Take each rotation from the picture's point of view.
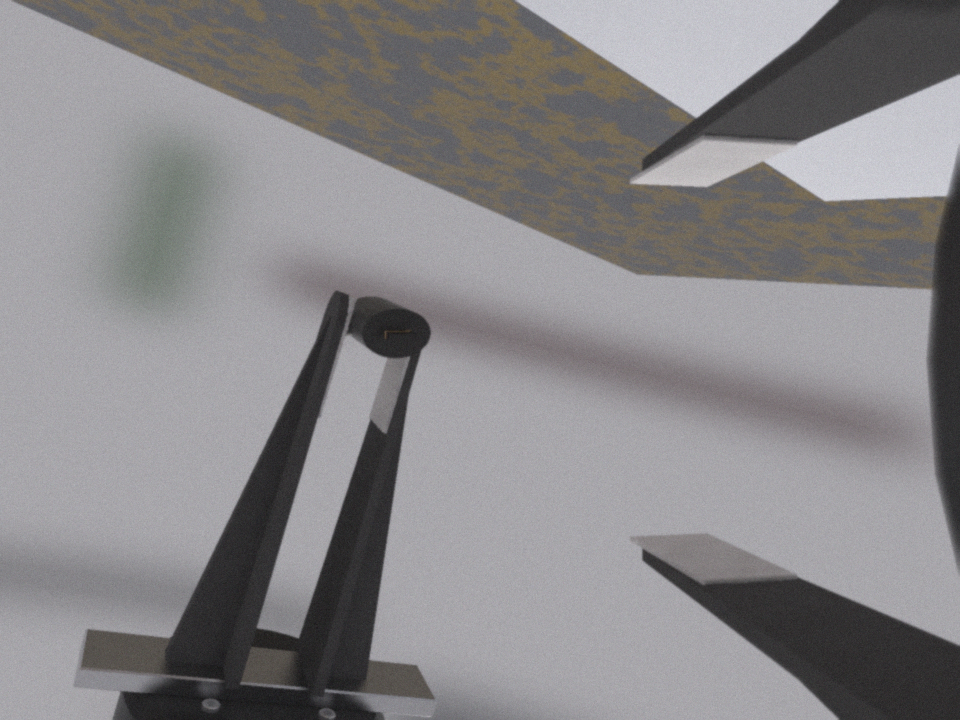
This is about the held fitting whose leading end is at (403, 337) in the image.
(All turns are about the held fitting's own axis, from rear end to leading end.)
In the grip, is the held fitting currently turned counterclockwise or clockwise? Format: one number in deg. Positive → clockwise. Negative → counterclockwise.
-16.3
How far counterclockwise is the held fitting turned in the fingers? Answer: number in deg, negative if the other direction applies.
16.3
